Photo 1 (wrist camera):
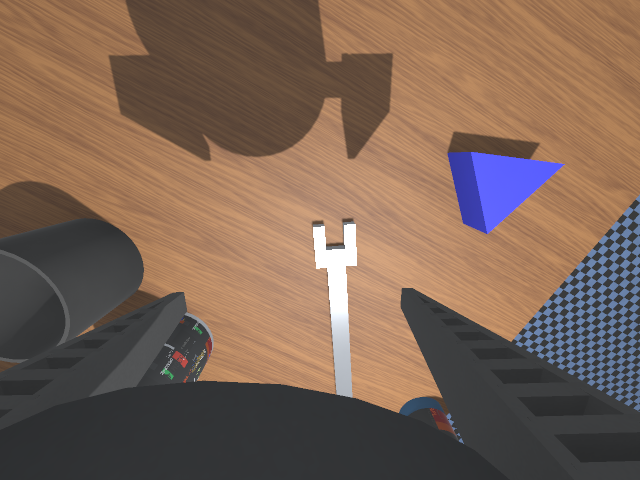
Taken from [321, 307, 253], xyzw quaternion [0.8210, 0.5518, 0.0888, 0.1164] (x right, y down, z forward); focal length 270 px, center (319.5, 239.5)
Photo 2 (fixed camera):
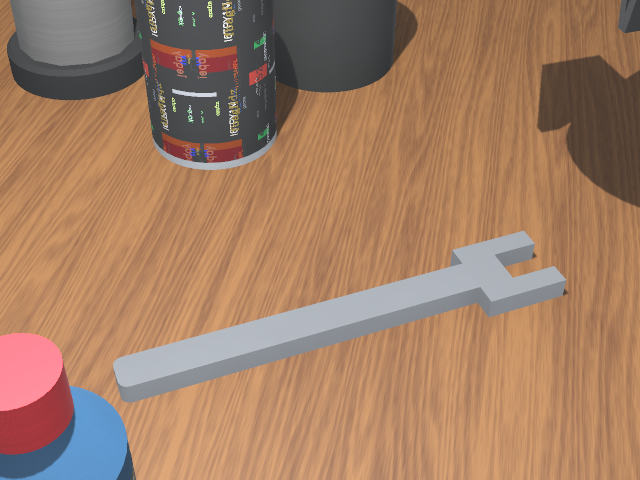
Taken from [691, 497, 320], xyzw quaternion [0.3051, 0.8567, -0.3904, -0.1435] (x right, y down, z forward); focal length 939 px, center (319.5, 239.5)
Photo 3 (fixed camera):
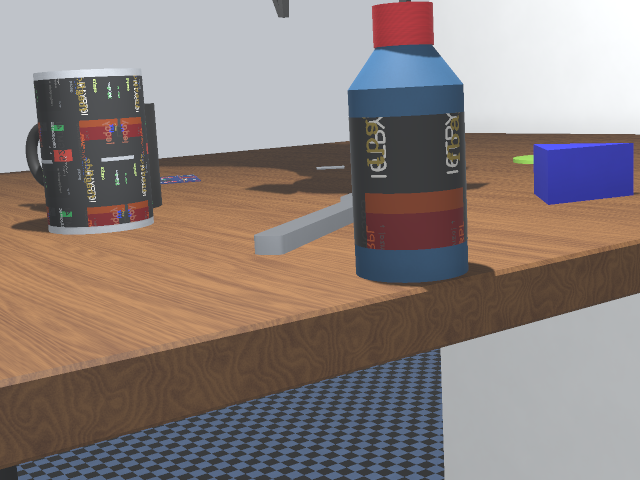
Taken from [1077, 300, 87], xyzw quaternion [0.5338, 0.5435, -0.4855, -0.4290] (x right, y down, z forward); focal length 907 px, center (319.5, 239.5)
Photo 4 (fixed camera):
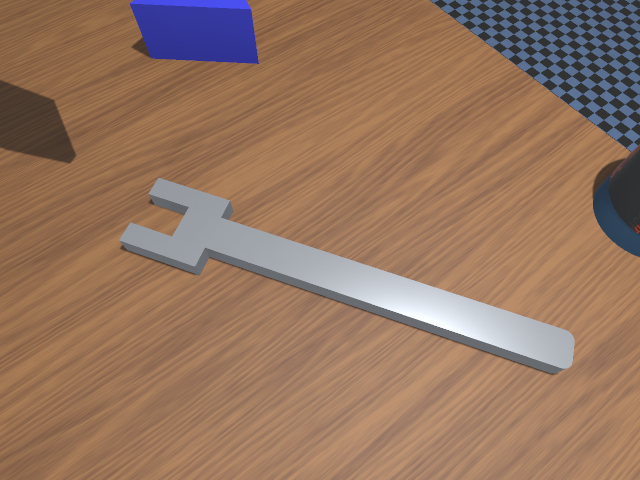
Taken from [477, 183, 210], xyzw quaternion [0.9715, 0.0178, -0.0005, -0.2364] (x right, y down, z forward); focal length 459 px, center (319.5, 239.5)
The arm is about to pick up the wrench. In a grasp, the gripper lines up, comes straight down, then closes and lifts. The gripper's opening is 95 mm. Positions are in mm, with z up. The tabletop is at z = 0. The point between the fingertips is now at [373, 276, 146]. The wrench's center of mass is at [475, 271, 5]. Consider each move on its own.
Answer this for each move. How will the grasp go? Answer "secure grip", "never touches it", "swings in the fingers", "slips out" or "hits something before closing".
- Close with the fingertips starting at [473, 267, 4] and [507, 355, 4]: hits something before closing
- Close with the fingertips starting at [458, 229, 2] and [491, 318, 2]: secure grip
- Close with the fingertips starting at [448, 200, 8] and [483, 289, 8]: secure grip
